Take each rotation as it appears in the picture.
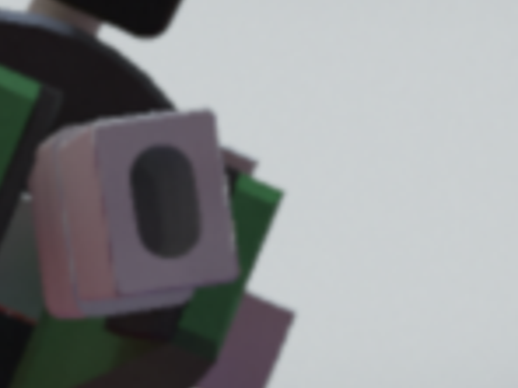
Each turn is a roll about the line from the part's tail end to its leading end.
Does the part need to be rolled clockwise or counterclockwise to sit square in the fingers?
clockwise
